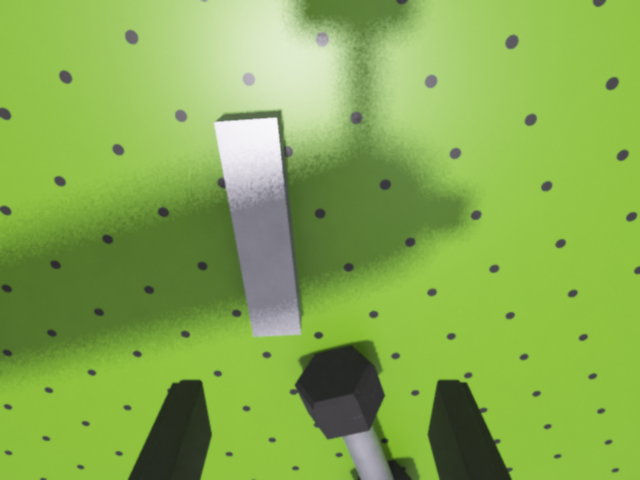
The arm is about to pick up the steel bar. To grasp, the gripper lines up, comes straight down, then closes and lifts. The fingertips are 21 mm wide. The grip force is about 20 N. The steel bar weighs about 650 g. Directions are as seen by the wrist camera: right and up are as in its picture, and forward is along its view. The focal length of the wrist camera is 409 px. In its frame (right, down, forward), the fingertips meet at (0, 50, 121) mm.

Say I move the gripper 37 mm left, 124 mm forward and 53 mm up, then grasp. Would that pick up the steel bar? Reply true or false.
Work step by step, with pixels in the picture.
Open fingertips: (202, 234) and (312, 234)
Their height above the table: 6 mm
Way in: clear.
The fingers overlap it by 14 mm from their tips.
Width at the pads: 30 mm
Once gripped, the pads press on it head-on.
Weight: about 650 g
Center of mass: (265, 234), 2 mm horizontally from the middle of where it's gripped
The pads can hold that.
Answer: true

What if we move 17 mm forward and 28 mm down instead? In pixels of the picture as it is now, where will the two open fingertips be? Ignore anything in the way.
(222, 470) and (418, 470)

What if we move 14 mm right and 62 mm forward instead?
(277, 351) and (424, 350)
